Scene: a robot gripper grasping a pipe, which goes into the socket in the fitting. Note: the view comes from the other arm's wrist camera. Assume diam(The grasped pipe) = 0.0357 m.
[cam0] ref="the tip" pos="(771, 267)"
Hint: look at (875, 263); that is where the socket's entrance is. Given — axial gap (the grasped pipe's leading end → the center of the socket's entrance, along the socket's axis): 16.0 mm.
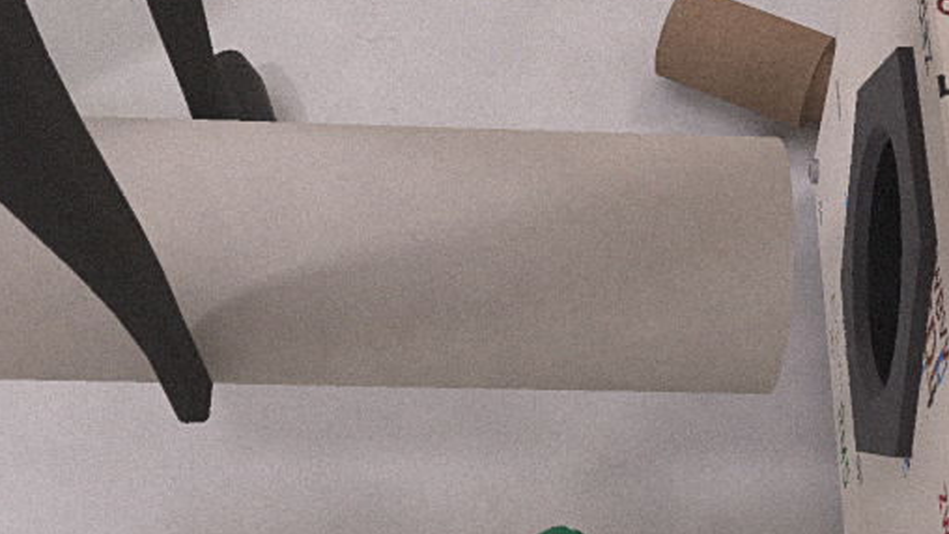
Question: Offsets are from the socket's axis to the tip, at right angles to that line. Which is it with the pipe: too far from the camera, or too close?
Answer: Too close to the camera, 7.4 mm.
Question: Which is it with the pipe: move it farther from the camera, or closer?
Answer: Move it farther from the camera, 7.4 mm.
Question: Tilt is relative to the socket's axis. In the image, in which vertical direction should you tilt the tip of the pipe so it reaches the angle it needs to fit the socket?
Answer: Up
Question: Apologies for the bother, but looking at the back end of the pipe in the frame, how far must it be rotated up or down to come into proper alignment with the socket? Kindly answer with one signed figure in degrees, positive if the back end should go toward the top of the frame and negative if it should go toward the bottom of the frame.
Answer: -2°
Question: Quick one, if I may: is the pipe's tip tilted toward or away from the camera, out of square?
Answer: Away
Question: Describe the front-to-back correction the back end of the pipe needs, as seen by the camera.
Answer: Leaning away from the camera
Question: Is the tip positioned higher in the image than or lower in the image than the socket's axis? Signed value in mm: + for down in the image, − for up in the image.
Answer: 0.5
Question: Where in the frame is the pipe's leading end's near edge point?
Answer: (793, 267)
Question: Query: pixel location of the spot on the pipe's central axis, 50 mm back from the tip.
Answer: (413, 258)
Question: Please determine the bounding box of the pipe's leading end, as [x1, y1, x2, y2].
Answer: [751, 137, 794, 392]
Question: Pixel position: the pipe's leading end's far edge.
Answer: (751, 266)
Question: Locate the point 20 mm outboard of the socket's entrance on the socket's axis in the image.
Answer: (737, 263)
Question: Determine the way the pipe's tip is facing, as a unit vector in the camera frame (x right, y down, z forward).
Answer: [1.00, 0.01, 0.08]
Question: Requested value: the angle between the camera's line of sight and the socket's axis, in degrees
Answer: 80°
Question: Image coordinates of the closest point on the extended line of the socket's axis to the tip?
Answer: (765, 263)
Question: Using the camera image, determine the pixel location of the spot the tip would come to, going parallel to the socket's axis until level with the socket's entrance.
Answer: (884, 266)
